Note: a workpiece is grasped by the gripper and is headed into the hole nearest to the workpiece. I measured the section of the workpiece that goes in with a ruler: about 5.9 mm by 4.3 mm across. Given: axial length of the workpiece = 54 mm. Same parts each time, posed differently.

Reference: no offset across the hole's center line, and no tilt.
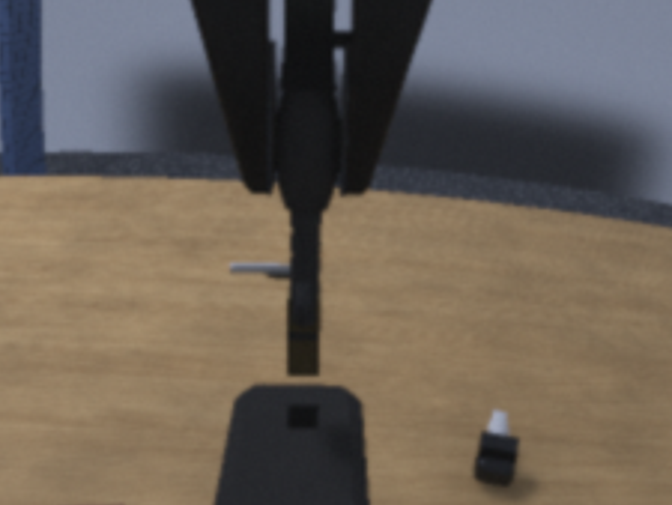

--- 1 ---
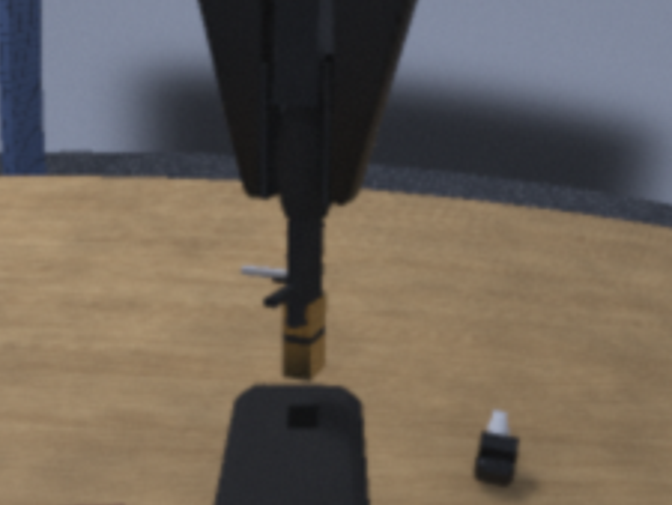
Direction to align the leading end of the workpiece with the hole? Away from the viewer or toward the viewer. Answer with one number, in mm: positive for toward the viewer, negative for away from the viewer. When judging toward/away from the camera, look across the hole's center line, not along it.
4.2

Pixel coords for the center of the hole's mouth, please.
[302, 416]

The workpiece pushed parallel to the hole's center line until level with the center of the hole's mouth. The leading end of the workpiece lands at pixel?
[303, 400]

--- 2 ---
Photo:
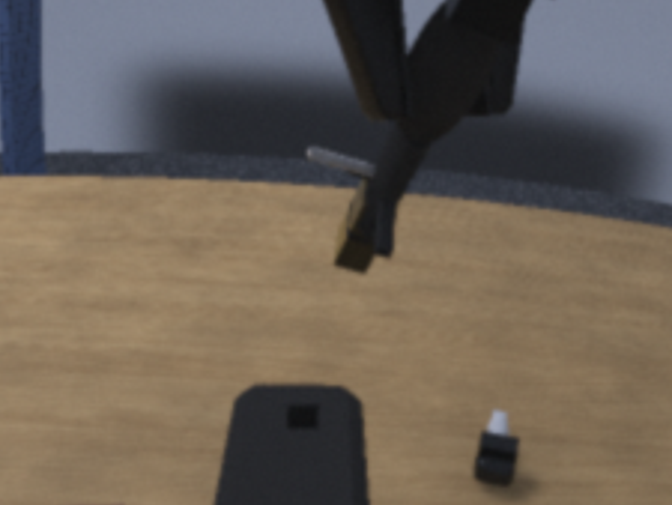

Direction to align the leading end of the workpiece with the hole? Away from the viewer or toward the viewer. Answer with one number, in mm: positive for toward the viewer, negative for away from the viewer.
0.2

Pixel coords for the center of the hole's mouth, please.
[302, 416]

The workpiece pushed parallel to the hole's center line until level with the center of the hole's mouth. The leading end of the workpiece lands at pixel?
[342, 416]
